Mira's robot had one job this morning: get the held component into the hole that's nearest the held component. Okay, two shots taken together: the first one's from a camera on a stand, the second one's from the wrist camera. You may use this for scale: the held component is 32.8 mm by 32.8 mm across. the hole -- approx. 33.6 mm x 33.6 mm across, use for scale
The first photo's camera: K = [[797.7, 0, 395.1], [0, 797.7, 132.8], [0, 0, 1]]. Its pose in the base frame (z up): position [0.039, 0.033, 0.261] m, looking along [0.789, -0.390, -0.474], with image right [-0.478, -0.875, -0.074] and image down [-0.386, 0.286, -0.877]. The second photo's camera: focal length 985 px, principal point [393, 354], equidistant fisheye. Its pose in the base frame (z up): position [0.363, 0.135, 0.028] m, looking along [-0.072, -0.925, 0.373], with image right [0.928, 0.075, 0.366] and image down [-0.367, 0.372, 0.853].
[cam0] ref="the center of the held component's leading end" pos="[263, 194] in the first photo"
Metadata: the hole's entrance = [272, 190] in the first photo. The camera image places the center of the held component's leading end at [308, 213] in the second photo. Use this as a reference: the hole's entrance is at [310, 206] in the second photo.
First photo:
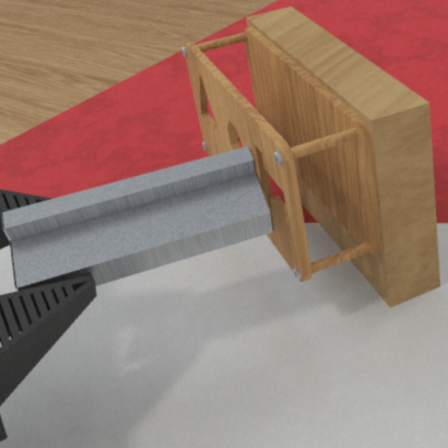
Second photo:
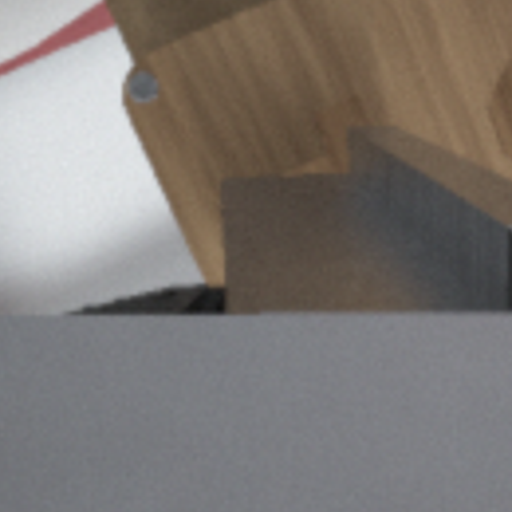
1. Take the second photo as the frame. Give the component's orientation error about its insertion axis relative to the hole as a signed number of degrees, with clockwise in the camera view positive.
21°
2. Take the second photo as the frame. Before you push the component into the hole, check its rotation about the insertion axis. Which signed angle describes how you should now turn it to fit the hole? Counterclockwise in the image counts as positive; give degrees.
+21°
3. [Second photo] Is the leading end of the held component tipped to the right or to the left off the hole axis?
Left
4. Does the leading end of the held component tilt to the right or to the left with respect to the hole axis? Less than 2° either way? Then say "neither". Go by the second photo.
Left
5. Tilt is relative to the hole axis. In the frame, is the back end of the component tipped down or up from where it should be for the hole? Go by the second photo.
up
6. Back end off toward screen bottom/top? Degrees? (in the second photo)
Toward screen top, 4°
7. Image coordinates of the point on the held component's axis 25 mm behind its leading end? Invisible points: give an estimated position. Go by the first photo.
[209, 210]
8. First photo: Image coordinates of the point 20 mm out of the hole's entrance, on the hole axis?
[231, 204]
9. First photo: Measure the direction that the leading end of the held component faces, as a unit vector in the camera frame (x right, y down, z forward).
[0.92, -0.26, 0.28]
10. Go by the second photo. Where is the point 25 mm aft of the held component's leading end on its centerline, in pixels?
[322, 238]
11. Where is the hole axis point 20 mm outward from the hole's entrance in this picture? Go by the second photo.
[309, 232]
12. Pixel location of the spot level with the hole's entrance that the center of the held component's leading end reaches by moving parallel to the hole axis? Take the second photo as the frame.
[308, 207]
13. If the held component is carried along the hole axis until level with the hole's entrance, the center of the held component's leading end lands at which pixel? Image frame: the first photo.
[272, 191]
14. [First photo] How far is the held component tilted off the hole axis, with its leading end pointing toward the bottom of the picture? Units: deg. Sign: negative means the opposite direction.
+2
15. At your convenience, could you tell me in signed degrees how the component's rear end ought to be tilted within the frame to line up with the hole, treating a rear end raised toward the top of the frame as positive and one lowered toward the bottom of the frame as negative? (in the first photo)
-2°
